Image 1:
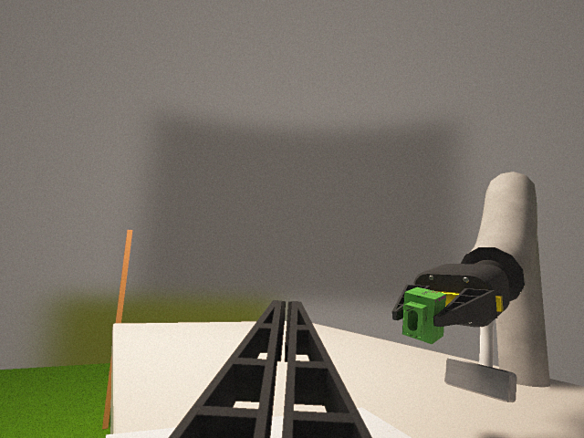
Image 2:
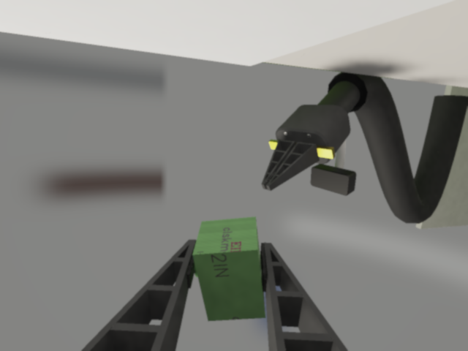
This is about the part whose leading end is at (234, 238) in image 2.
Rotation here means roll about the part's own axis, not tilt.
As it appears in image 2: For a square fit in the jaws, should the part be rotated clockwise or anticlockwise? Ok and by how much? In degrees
clockwise, 9°

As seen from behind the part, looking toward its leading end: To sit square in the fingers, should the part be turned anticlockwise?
no

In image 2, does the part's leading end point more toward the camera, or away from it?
away

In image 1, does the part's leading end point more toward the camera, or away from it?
toward
